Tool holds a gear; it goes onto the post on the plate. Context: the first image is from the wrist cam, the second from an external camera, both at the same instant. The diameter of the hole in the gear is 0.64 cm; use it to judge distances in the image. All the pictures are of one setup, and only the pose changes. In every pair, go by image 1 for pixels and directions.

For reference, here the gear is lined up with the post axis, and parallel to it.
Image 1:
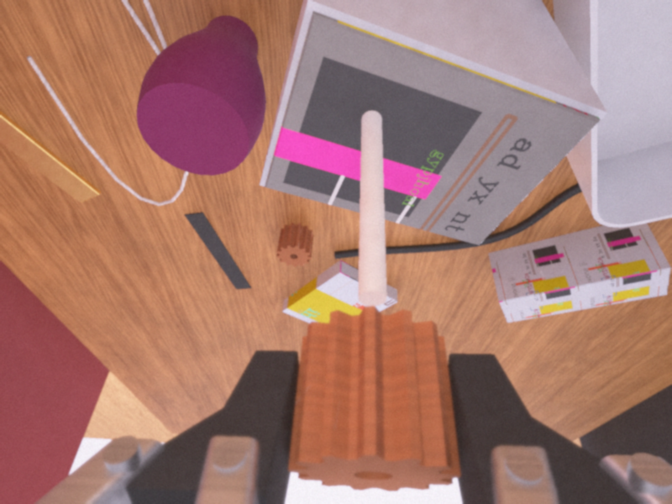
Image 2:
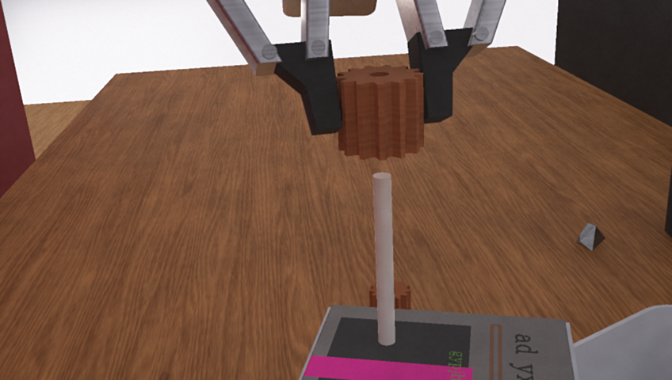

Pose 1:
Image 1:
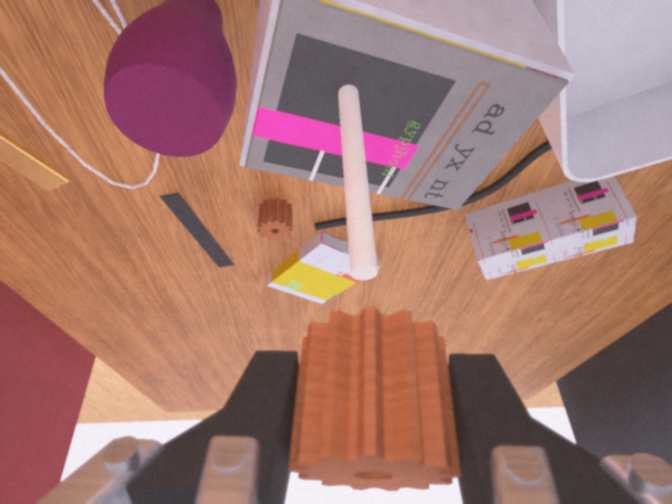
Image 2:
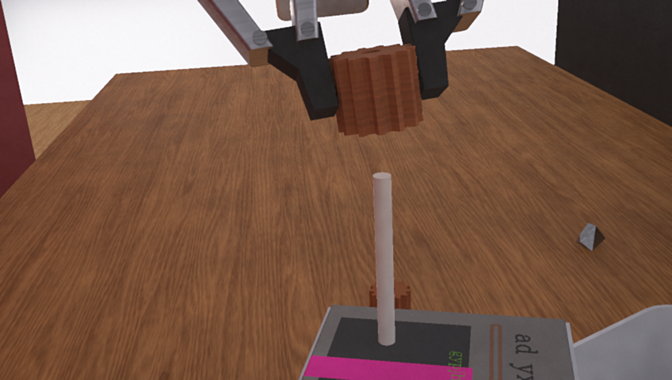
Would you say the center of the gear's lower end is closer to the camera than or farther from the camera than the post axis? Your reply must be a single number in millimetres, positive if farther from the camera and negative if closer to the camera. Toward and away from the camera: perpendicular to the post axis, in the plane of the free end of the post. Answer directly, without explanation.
-1

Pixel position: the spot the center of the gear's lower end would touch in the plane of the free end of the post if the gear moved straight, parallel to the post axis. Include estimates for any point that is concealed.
(365,269)

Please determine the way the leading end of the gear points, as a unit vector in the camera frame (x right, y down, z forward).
[0.05, -0.78, 0.62]

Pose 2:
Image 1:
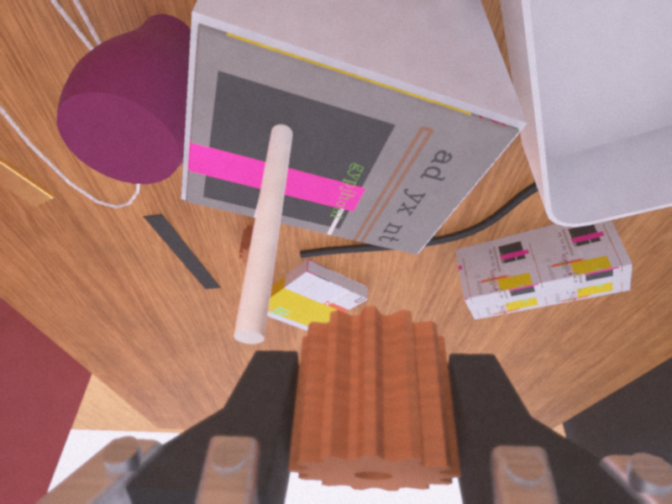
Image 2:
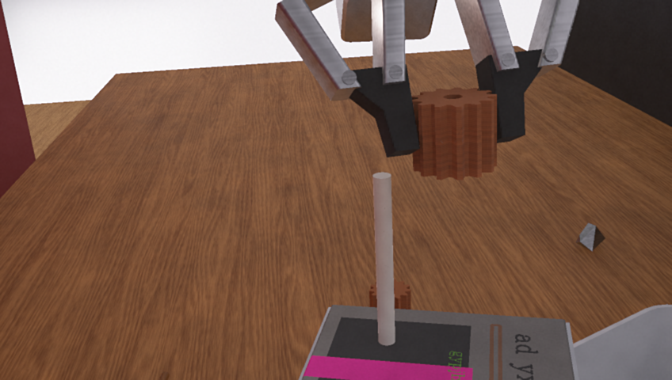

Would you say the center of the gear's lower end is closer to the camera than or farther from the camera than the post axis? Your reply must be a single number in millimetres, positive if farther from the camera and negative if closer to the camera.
-3

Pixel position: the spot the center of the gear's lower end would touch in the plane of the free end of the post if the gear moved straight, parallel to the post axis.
(372,339)

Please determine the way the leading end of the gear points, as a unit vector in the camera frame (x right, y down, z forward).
[0.05, -0.78, 0.62]
